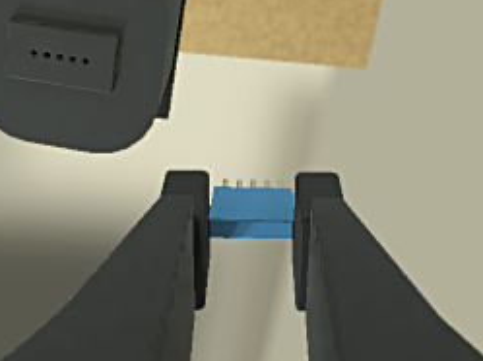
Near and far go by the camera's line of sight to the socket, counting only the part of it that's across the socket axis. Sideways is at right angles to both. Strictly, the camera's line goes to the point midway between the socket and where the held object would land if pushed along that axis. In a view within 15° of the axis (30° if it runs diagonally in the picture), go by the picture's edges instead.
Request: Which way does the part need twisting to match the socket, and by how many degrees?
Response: Clockwise, 8.8°
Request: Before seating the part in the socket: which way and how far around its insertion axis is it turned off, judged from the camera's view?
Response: counterclockwise 8.8°
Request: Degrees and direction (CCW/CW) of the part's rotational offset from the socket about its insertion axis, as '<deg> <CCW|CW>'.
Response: 8.8 CCW
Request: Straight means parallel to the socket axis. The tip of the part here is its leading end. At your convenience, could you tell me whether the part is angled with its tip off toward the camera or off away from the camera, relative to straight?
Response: Away
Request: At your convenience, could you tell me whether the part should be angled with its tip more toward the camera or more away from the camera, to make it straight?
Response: Toward
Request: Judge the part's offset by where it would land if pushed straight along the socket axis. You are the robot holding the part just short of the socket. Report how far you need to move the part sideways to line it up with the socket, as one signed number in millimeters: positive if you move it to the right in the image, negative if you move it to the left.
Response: -41.4 mm
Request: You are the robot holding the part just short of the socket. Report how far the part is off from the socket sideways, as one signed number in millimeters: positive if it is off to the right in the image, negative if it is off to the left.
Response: +41.4 mm
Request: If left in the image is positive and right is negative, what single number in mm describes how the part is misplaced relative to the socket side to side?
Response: -41.4 mm
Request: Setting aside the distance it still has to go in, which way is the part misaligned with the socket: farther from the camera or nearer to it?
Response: Farther
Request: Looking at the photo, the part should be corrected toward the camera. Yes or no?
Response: Yes
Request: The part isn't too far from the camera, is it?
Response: Yes, it is.
